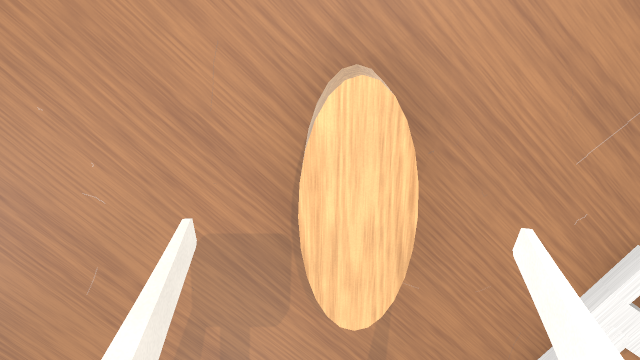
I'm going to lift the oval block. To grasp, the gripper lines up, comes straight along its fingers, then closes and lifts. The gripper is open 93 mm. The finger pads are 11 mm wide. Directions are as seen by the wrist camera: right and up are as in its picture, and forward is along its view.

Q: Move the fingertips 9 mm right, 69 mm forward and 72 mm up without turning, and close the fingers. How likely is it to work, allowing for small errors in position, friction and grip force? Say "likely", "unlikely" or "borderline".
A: unlikely

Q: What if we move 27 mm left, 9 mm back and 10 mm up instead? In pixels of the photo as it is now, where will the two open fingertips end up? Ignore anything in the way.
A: (86, 198) and (432, 208)

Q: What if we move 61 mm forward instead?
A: (235, 213) and (452, 219)

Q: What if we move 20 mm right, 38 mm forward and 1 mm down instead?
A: (275, 220) and (524, 227)

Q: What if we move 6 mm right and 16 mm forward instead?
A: (226, 224) and (512, 232)
